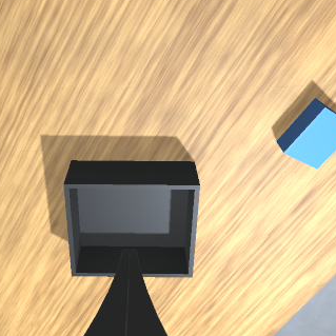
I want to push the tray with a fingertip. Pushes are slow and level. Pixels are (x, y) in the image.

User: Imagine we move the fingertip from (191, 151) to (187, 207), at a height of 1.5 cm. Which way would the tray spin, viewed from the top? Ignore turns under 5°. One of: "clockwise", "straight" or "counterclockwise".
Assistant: clockwise
